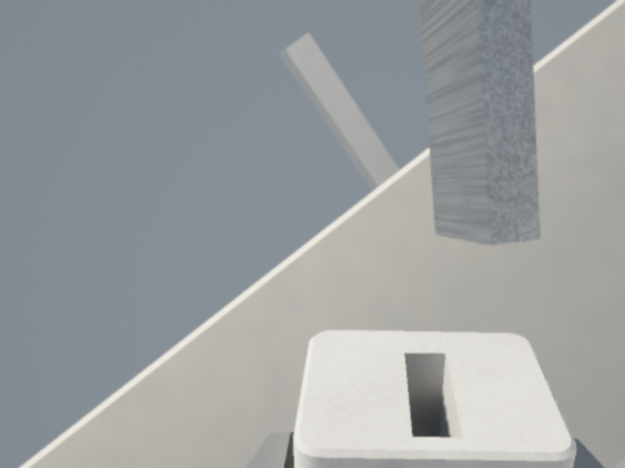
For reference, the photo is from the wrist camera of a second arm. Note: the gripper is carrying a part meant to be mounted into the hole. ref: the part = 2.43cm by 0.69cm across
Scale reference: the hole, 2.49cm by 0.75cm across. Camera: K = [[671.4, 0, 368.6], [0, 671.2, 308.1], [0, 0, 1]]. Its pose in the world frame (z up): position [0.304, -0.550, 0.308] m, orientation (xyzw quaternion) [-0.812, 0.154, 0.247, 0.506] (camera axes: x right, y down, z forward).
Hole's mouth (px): [430, 390]
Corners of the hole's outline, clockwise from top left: [404, 352], [445, 353], [463, 437], [412, 437]
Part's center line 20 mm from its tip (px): [473, 94]
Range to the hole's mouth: 11.1 cm
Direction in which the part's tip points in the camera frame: [0.09, 0.98, 0.19]
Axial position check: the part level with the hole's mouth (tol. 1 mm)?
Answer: No
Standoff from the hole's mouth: 26.9 mm
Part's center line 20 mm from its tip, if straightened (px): [495, 94]
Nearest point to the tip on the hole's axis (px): [441, 235]
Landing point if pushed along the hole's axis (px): [466, 392]
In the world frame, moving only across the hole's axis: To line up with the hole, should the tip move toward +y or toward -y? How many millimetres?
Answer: 0.4 mm +y
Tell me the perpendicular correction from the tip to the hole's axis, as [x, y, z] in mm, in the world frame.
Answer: [-4.8, 0.4, 3.3]
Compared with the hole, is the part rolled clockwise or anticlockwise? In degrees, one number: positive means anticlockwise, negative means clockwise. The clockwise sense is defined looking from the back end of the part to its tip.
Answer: 11.5
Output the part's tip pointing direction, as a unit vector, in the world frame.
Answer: [-0.46, -0.26, -0.85]
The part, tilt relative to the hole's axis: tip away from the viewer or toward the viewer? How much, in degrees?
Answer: 14.3 degrees toward
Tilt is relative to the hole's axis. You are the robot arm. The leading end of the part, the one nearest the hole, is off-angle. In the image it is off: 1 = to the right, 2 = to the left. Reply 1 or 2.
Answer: 1
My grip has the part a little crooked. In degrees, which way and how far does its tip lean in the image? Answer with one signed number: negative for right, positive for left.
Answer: -8.3°
